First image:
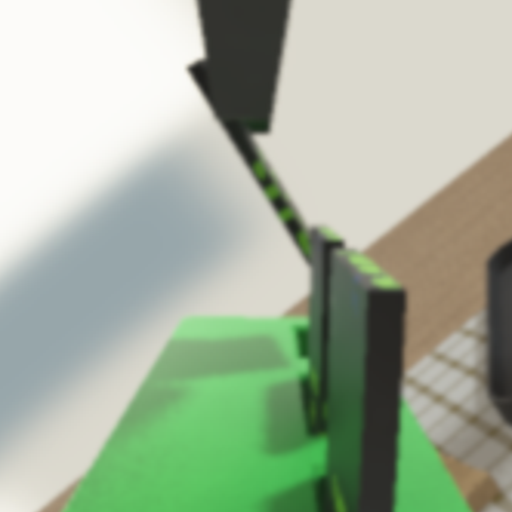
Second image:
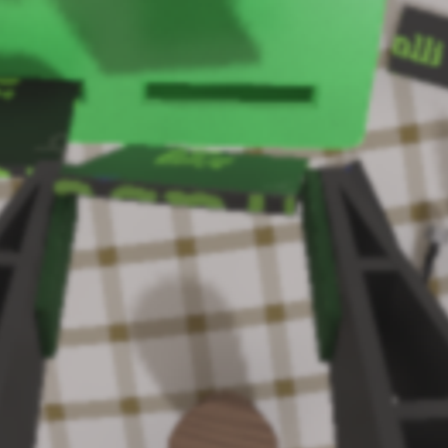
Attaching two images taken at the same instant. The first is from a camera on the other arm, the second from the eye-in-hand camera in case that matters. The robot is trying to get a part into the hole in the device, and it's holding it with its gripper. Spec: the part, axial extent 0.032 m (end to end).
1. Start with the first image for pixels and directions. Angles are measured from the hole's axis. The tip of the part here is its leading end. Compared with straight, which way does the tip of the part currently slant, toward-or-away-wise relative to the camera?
Away from the camera

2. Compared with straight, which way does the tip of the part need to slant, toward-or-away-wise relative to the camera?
Toward the camera

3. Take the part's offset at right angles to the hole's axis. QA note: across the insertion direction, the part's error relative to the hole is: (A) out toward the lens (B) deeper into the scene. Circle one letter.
A

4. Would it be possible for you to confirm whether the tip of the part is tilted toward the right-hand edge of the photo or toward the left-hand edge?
It is tilted toward the right-hand edge.
